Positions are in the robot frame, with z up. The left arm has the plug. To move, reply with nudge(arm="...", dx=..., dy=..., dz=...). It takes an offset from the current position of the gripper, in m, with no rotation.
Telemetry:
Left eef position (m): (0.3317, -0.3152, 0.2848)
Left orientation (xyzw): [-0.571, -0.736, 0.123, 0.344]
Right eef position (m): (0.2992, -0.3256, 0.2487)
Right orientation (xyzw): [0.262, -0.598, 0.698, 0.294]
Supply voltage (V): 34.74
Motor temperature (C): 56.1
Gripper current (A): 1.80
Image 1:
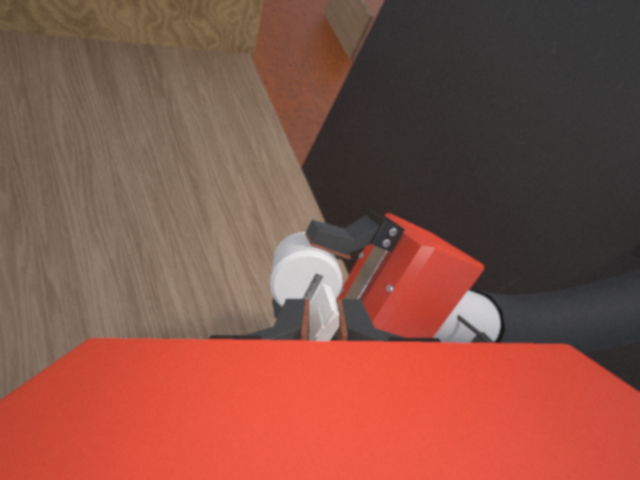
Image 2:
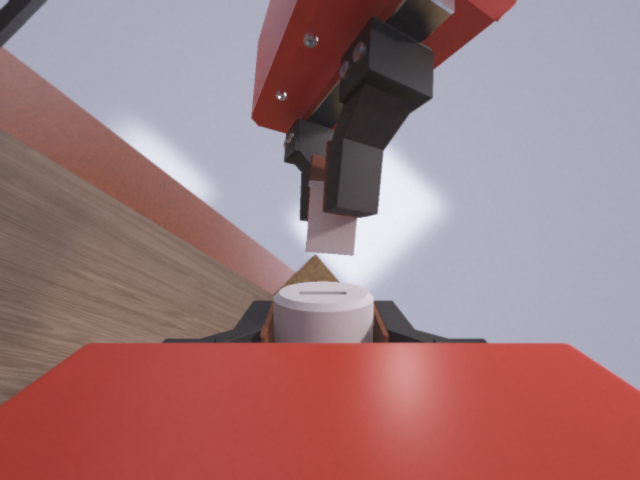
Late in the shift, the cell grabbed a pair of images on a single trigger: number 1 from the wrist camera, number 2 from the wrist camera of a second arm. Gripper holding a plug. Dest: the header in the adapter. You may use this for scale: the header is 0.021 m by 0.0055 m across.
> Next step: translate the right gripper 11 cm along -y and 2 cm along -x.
nudge(arm="right", dx=-0.0200, dy=-0.1100, dz=0.0000)

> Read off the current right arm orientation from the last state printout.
[0.262, -0.598, 0.698, 0.294]
